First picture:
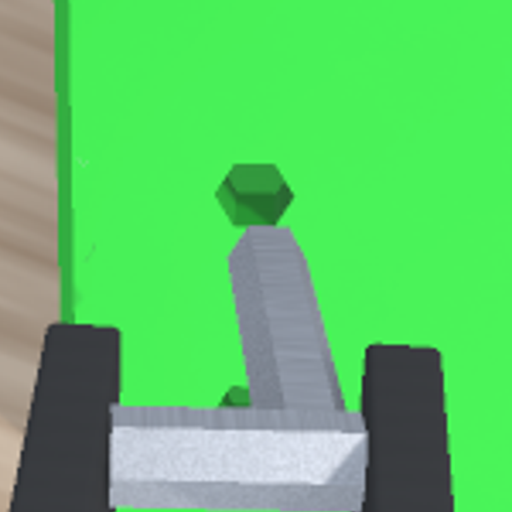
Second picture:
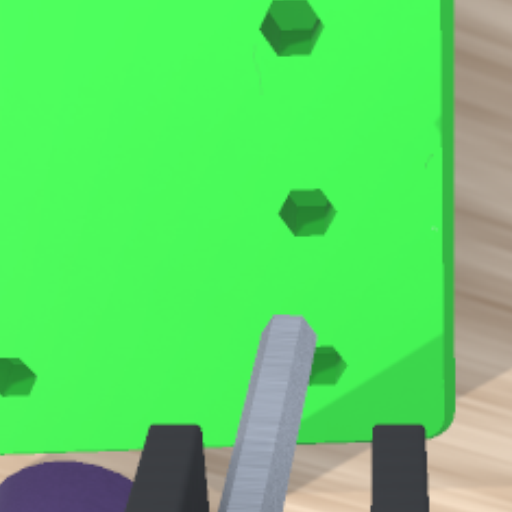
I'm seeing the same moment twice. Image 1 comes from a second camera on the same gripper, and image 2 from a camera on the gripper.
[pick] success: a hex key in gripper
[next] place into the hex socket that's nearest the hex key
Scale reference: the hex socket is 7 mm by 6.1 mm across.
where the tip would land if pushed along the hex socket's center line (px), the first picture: [272, 157]
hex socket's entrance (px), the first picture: [254, 195]
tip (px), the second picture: [290, 332]
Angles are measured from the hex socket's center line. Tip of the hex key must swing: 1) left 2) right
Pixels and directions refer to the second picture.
1
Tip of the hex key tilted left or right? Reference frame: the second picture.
Right
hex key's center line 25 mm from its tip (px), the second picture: [253, 494]
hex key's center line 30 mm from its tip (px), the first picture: [302, 424]
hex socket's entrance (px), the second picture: [307, 213]
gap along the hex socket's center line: 20 mm
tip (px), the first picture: [266, 256]
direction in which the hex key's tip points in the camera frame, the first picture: [-0.03, -0.30, 0.95]
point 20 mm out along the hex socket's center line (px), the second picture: [301, 303]
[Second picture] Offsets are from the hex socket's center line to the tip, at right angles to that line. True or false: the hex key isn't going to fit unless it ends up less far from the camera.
True
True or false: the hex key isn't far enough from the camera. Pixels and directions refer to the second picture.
False
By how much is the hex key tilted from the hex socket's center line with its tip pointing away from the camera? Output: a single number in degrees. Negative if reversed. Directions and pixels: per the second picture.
-6
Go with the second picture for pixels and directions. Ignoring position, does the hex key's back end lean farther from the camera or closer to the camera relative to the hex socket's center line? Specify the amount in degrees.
farther, 6°
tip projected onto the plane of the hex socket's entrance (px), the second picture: [297, 241]
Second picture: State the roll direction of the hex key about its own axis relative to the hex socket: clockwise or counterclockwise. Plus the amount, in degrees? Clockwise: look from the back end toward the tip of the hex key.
clockwise, 2°
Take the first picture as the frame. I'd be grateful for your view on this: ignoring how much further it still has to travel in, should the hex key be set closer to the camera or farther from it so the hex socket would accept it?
farther
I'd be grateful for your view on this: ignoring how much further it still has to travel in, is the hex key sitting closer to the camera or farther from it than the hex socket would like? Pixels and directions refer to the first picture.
closer
